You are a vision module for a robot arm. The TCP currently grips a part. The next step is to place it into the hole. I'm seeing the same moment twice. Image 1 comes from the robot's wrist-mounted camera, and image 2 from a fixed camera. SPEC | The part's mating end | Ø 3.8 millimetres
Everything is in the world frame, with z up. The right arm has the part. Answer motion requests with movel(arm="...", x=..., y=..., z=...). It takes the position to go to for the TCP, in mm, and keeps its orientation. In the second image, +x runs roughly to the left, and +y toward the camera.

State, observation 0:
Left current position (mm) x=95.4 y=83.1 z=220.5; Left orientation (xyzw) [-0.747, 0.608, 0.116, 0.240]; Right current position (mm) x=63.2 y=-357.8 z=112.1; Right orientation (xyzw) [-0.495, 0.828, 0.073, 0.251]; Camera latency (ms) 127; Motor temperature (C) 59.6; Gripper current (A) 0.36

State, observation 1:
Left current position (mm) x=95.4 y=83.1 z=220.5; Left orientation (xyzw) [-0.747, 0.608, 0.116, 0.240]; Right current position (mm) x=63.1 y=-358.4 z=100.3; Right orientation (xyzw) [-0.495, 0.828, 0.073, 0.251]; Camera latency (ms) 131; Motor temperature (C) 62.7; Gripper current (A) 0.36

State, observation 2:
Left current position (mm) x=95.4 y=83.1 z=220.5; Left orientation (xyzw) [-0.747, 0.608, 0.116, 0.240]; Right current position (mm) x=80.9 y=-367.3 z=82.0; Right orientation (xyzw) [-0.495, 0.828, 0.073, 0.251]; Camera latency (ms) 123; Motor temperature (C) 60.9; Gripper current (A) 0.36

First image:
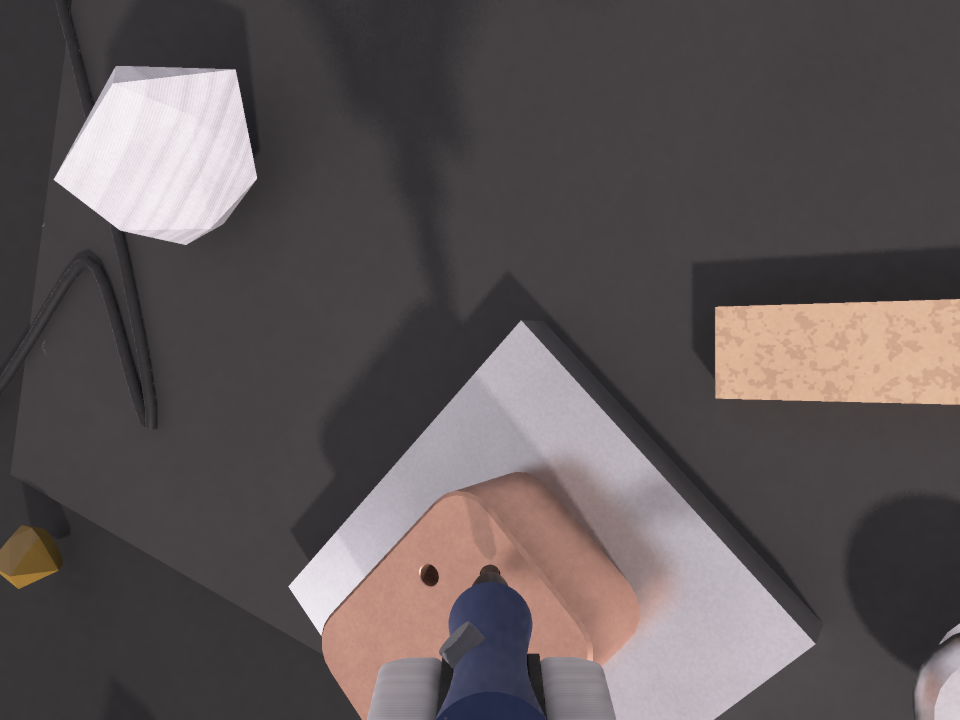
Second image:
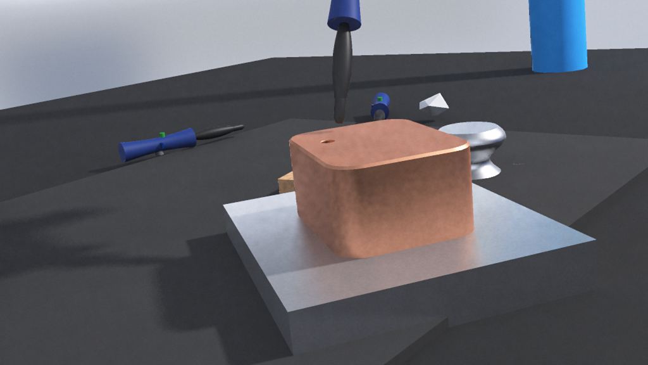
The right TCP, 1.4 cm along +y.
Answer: movel(arm="right", x=80.9, y=-353.3, z=82.0)
